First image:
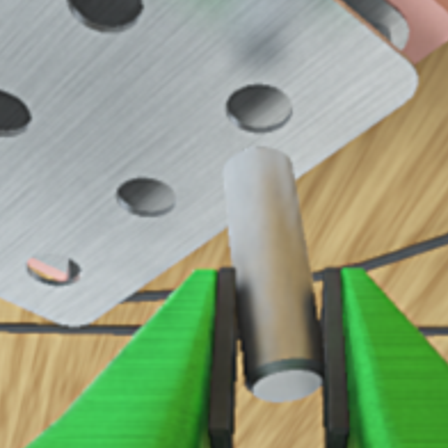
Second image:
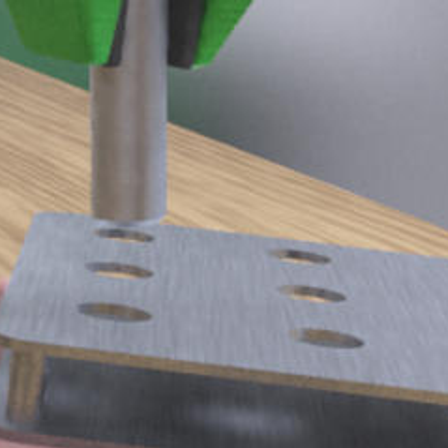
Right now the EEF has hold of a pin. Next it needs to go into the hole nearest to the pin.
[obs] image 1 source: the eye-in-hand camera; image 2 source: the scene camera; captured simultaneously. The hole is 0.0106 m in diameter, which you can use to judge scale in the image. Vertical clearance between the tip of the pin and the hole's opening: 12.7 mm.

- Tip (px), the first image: (257, 164)

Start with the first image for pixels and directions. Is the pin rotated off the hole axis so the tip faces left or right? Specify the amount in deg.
7.3° left

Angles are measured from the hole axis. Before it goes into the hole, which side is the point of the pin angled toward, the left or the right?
It's angled toward the left.

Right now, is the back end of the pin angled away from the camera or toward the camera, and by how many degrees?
Away from the camera, 3.3 degrees

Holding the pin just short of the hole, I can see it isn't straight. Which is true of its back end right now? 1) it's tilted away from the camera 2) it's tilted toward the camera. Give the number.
1
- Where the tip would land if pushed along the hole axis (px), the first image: (259, 105)
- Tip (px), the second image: (129, 221)
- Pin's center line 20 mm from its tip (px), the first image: (273, 283)
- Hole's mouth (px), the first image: (259, 109)

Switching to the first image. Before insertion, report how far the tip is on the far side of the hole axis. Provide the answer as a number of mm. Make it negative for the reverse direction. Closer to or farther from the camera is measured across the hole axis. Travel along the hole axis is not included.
-0.8
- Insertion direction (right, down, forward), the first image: [-0.01, -0.70, 0.72]
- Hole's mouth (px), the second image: (113, 312)
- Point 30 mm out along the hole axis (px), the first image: (254, 265)
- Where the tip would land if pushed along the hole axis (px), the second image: (117, 313)
